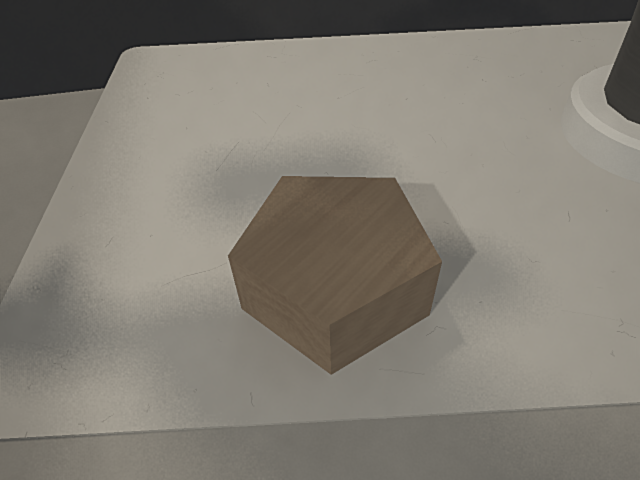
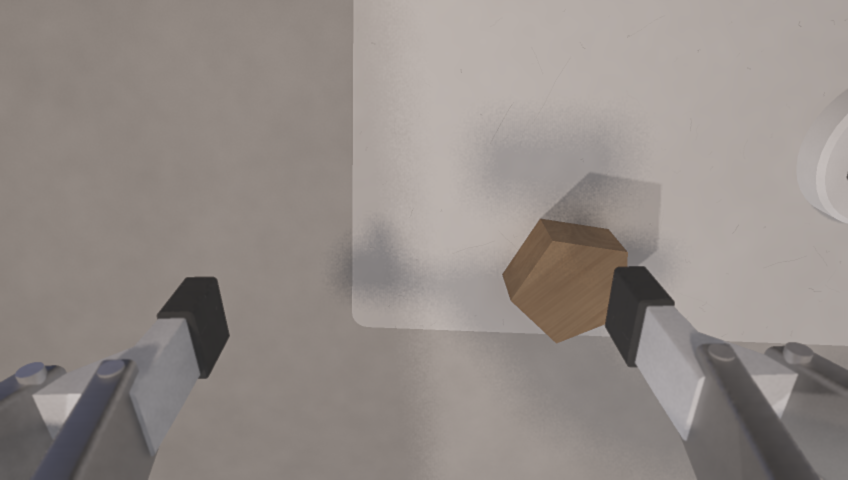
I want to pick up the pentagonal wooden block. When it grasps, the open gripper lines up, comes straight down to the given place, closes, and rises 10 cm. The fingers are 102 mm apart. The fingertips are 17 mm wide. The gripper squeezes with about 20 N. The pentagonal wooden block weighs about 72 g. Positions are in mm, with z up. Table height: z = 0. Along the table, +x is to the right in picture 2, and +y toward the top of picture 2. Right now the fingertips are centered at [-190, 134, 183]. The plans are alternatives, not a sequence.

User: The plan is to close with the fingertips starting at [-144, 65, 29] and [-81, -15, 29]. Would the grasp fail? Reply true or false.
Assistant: false

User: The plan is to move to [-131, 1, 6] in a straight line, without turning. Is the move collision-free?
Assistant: No

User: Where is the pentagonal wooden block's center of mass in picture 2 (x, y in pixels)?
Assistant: [567, 278]

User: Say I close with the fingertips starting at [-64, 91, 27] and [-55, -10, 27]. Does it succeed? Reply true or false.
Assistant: true

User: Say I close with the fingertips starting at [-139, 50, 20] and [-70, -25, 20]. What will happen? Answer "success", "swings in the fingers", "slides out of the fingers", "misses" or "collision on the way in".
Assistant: success

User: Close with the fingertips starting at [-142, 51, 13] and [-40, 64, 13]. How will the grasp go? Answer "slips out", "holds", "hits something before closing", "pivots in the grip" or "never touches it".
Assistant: holds

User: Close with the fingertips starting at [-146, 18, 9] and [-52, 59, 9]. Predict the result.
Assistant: It's held firmly, and lifts cleanly.

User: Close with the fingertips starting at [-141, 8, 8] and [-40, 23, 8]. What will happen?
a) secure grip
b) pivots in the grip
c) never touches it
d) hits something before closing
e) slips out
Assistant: a

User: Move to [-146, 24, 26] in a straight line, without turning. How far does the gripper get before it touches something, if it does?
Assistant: About 189 mm
